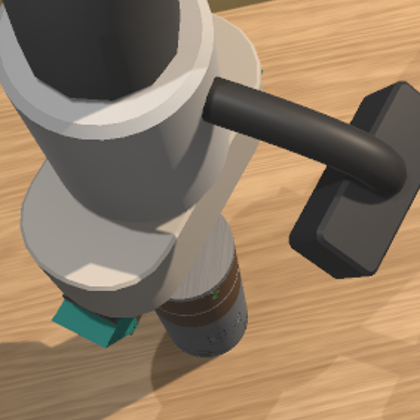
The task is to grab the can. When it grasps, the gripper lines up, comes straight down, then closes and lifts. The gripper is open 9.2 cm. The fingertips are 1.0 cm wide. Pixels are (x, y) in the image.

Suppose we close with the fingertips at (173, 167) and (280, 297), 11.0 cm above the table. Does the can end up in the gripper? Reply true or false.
false
